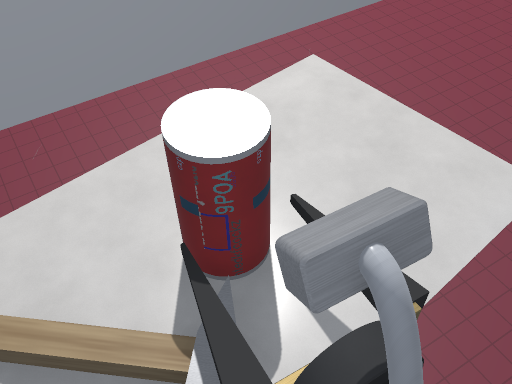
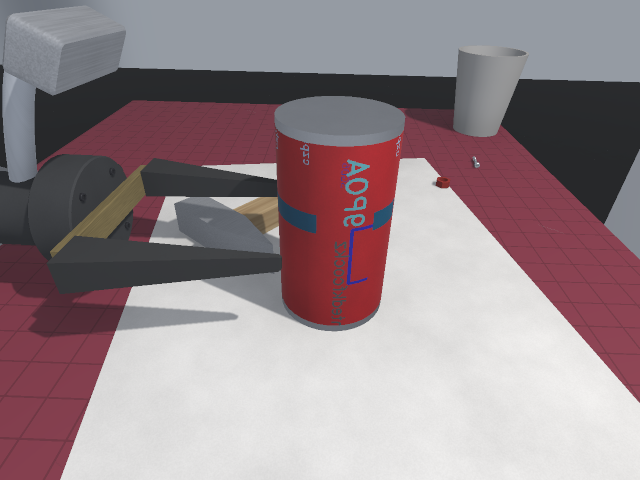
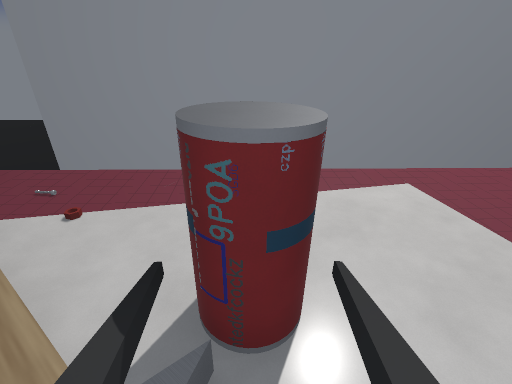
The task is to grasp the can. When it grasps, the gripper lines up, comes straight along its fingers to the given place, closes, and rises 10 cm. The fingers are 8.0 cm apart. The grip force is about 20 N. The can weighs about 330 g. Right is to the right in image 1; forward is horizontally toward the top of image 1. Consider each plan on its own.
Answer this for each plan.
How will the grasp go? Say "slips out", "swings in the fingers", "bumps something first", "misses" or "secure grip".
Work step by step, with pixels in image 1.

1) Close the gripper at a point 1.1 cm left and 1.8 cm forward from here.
Open fingertips: (171, 224) and (274, 179)
Their height above the table: 5.5 cm
Way in: clear.
The fingers overlap it by 2.8 cm from their tips.
Width at the pads: 6.4 cm
Once gripped, the pads press on it about 10° from head-on.
Weight: about 330 g
Center of mass: (222, 190)
The pads can hold that.
Answer: secure grip

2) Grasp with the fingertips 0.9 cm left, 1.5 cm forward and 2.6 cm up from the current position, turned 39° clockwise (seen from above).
Open fingertips: (164, 171) and (286, 183)
Their height above the table: 8.2 cm
Way in: clear.
The fingers overlap it by 2.5 cm from their tips.
Width at the pads: 6.2 cm
Once gripped, the pads press on it about 15° from head-on.
Weight: about 330 g
Center of mass: (222, 190)
The pads can hold that.
Answer: secure grip

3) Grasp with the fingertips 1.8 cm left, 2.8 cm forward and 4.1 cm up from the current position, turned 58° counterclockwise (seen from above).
Open fingertips: (203, 193) and (216, 109)
Their height above the table: 9.6 cm
Way in: clear.
The fingers overlap it by 3.9 cm from their tips.
Width at the pads: 6.6 cm
Once gripped, the pads press on it head-on.
Weight: about 330 g
Center of mass: (222, 190)
The pads can hold that.
Answer: secure grip

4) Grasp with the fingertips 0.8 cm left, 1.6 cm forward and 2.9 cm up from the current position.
Open fingertips: (169, 196) and (279, 151)
Their height above the table: 8.4 cm
Way in: clear.
The fingers overlap it by 2.5 cm from their tips.
Width at the pads: 6.3 cm
Once gripped, the pads press on it about 15° from head-on.
Weight: about 330 g
Center of mass: (222, 190)
The pads can hold that.
Answer: secure grip

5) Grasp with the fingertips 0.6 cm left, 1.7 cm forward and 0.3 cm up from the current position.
Open fingertips: (177, 222) and (281, 178)
Their height above the table: 5.8 cm
Way in: clear.
The fingers overlap it by 2.4 cm from their tips.
Width at the pads: 6.2 cm
Once gripped, the pads press on it about 15° from head-on.
Weight: about 330 g
Center of mass: (222, 190)
The pads can hold that.
Answer: secure grip
